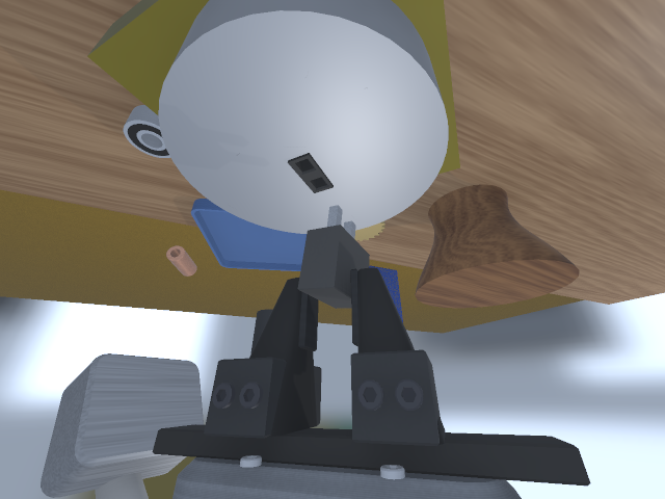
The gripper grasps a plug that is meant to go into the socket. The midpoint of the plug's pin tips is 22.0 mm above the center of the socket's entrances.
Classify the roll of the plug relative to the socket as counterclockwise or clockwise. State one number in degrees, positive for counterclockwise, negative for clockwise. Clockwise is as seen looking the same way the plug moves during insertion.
3

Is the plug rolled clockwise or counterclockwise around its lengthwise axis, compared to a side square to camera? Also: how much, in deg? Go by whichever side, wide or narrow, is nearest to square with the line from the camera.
counterclockwise, 30°

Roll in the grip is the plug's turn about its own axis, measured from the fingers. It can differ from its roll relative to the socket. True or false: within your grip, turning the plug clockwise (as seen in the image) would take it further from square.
False

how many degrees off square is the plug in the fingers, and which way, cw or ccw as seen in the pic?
9° ccw

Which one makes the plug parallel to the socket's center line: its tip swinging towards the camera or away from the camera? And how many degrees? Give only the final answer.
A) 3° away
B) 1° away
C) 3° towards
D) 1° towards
A

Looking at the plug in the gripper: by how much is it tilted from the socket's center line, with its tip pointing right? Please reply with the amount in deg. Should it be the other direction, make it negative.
6

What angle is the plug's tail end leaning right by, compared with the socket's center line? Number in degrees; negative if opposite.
-6

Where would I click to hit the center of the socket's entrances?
(311, 175)

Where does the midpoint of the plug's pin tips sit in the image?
(343, 216)

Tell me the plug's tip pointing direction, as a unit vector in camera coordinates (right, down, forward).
[0.09, -0.89, 0.44]

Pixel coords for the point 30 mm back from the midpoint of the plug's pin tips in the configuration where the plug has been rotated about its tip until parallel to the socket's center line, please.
(344, 291)

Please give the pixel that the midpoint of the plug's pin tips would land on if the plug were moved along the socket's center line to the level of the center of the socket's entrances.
(342, 173)
